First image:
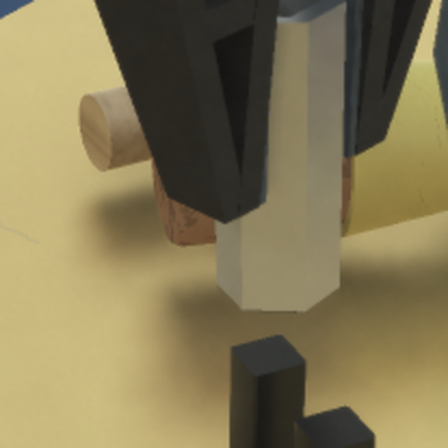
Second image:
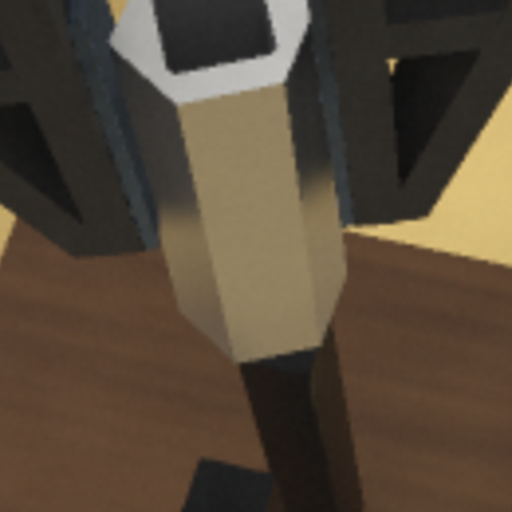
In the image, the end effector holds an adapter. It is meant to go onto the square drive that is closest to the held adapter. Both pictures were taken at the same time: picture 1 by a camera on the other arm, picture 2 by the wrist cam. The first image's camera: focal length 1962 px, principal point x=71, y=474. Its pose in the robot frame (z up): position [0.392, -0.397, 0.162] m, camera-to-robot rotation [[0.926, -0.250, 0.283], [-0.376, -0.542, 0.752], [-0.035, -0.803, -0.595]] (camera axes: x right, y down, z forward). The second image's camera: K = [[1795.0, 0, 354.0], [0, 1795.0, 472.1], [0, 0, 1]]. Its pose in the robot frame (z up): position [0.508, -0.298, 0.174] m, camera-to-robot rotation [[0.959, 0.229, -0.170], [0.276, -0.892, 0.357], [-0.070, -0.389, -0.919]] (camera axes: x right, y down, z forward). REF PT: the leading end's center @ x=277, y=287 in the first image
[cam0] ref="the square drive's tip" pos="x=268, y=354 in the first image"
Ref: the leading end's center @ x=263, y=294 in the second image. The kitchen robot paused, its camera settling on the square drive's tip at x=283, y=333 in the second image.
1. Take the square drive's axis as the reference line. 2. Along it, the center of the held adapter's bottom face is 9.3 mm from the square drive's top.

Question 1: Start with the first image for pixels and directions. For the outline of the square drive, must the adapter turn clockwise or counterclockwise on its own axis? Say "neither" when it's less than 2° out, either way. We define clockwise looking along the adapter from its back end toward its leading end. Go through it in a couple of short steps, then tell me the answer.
Across its leading end, its midline runs from x=234, y=273 to x=322, y=301
Matched to the square drive, that would run from x=254, y=265 to x=302, y=310
So it's rolled about 29° counterclockwise
Final answer: Clockwise
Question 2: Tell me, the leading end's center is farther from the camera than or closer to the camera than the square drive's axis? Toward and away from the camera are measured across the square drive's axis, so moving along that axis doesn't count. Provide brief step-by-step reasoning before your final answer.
The first image: leading end at x=277, y=287, square drive at x=268, y=354
The second image: leading end at x=263, y=294, square drive at x=283, y=333
Let g be the gap along the axis, d the offset away from the first image's camera, and s the offset to the right in the first image
s ≈ 0.8 mm
In the first image it looks 7.0 mm out along the axis: 0.84 g + 0.55 d = 7.0
In the second image it looks -0.8 mm across the axis (right is positive): 0.83 d + 0.55 s = -0.8
Solving: g = 9.3 mm, d = -1.5 mm
Final answer: Closer
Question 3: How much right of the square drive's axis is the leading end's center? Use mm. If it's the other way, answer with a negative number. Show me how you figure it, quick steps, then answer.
Leading end at x=277, y=287, square drive at x=268, y=354
Gap along the axis ≈ 9.3 mm
Pushed straight on, it lands at x=275, y=362
Its miss has a component of 7.3 px right
Scale that way ≈ 9.29 px/mm
Offset = 7.3 / 9.29 = 0.8 mm
Final answer: 0.8
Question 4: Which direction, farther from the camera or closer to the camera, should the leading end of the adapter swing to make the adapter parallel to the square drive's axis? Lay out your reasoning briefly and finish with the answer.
If it were straight, the adapter would be seen about 59° from end-on
It's seen about 62° from end-on
Its back end leans 62 - 59 = 3° farther from the camera, so its leading end points closer to the camera
Final answer: Farther
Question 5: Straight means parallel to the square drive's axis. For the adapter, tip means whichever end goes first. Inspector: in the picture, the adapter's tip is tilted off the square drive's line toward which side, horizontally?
Right
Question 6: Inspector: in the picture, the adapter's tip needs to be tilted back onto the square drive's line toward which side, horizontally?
Left
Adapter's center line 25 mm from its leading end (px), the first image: x=278, y=60
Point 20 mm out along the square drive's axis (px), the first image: x=273, y=190
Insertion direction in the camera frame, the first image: [0.03, 0.80, 0.60]
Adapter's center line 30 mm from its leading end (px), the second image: x=215, y=32
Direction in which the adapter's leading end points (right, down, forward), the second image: [0.05, 0.44, 0.90]
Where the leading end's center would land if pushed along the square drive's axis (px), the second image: x=277, y=350
